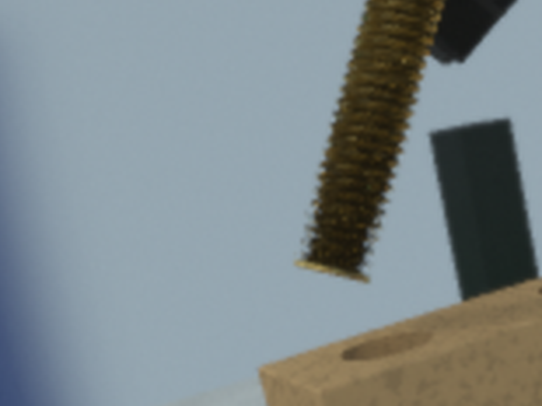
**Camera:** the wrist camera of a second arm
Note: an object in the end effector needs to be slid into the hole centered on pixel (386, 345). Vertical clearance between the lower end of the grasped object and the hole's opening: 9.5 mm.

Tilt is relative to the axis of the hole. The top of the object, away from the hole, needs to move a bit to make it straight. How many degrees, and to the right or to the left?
26.4° to the left

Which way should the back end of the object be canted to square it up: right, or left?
It should be canted left.

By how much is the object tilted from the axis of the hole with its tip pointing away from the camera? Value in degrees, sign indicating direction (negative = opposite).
-8.5

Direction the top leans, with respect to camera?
Away from the camera.

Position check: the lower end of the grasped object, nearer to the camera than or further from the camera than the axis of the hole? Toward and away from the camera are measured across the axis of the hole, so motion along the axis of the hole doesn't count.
further

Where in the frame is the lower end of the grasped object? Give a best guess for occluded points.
(331,274)

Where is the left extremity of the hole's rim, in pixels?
(340,356)

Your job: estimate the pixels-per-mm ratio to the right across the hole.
7.3

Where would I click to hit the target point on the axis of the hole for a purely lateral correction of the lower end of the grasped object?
(371,277)

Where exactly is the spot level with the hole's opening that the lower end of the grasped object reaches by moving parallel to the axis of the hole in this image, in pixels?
(345,337)

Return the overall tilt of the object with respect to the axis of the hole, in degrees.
27.7°
